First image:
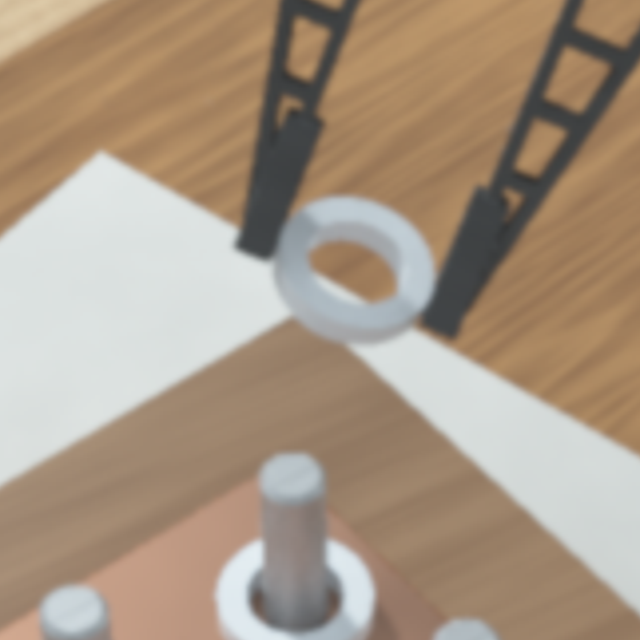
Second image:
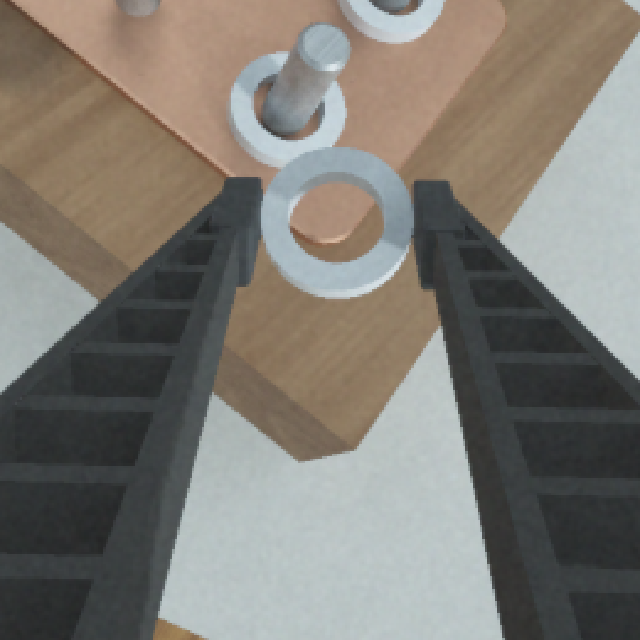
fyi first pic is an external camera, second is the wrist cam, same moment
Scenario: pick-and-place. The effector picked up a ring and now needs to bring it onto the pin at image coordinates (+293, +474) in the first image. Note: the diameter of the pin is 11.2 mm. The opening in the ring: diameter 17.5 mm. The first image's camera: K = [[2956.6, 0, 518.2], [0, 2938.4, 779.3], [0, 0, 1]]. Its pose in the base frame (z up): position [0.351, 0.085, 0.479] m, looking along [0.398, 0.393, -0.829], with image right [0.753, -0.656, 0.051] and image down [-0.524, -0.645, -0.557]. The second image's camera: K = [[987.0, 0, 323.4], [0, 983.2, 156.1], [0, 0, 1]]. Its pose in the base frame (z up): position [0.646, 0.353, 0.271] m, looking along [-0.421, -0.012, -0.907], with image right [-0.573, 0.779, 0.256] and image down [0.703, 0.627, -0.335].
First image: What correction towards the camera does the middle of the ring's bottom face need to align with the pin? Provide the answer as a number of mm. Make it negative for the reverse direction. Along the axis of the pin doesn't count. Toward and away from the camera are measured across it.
39
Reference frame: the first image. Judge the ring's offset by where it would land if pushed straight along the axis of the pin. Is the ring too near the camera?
No
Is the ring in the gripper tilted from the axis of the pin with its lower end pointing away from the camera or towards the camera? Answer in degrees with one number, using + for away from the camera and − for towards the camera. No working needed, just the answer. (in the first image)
7
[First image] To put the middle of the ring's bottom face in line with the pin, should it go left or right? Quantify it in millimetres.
Left, 10 mm
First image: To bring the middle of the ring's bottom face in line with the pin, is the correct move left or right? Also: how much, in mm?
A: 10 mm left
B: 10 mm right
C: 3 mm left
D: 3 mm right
A
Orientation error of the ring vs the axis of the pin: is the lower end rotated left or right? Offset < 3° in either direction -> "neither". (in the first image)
Left
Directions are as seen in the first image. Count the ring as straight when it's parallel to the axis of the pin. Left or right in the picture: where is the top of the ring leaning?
Right
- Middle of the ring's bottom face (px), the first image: [349, 281]
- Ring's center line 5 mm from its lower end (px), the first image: [356, 263]
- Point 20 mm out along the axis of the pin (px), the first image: [291, 395]
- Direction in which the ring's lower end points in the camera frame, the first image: [-0.29, 0.45, 0.85]
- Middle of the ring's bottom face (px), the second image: [336, 226]
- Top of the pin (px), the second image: [325, 44]
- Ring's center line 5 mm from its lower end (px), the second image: [336, 217]
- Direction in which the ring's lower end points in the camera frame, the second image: [0.01, 0.39, 0.92]
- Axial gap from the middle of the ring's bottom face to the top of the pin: 6 mm
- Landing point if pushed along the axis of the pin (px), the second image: [328, 234]
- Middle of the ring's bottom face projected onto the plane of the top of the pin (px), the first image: [349, 303]
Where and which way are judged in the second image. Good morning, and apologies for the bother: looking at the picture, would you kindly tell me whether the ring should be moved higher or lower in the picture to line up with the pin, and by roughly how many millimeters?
Higher, by 40 mm
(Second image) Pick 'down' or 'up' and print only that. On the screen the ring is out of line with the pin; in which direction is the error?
down
